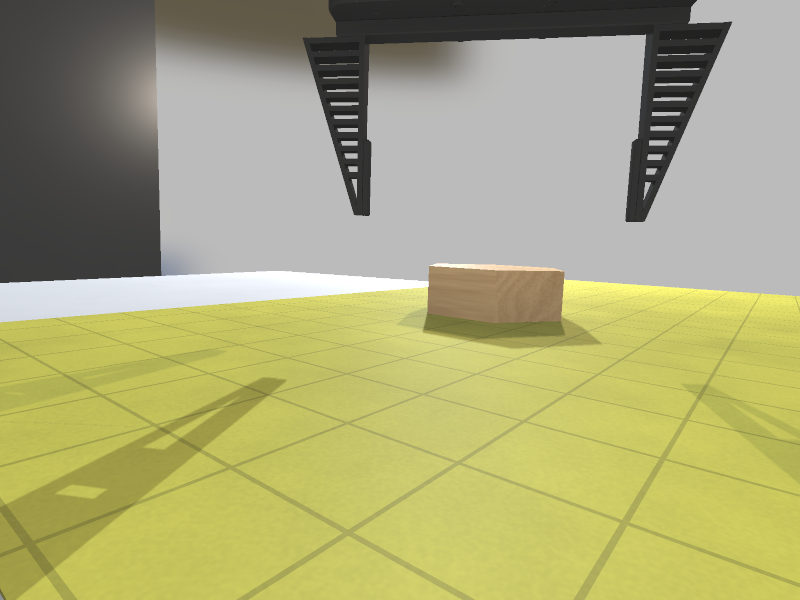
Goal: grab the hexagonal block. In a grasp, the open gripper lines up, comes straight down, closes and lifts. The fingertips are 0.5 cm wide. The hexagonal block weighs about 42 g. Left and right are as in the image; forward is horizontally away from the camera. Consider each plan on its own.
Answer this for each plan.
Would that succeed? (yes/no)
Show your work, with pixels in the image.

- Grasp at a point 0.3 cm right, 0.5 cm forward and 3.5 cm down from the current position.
Open fingertips: (373, 295) and (620, 308)
Their height above the table: 0.9 cm
Way in: clear.
The fingers overlap it by 1.4 cm from their tips.
They meet a corner or a slope.
That's too steep for friction to hold.
Answer: no

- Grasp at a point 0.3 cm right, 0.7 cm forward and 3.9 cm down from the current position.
Open fingertips: (374, 303) and (618, 316)
Their height above the table: 0.5 cm
Way in: clear.
The fingers overlap it by 1.7 cm from their tips.
They meet a corner or a slope.
That's too steep for friction to hold.
Answer: no

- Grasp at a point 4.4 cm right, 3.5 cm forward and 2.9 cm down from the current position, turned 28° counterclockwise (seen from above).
Open fingertips: (469, 284) and (647, 285)
Their height above the table: 1.5 cm
Way in: a finger hits the hexagonal block at (471, 268).
Answer: no

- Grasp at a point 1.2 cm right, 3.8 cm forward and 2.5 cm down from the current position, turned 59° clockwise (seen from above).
Open fingertips: (450, 268) and (571, 284)
Their height above the table: 1.8 cm
Way in: clear.
The fingers overlap it by 0.4 cm from their tips.
Width at the pads: 6.0 cm
Once gripped, the pads press on it head-on.
Weight: about 42 g
Center of mass: (493, 289), 0.4 cm horizontally from the middle of where it's gripped
The pads can hold that.
Answer: yes

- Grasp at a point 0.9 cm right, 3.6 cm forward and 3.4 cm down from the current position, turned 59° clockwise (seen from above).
Open fingertips: (444, 283) and (563, 305)
Their height above the table: 1.0 cm
Way in: clear.
The fingers overlap it by 1.3 cm from their tips.
Width at the pads: 6.0 cm
Once gripped, the pads press on it head-on.
Weight: about 42 g
Center of mass: (493, 289), 0.0 cm horizontally from the middle of where it's gripped
The pads can hold that.
Answer: yes

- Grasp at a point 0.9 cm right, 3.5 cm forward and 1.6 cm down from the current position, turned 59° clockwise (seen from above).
Open fingertips: (447, 253) and (570, 260)
Their height above the table: 2.8 cm
Way in: clear.
Between the pads: nothing. They close 0.5 cm short of it.
Answer: no
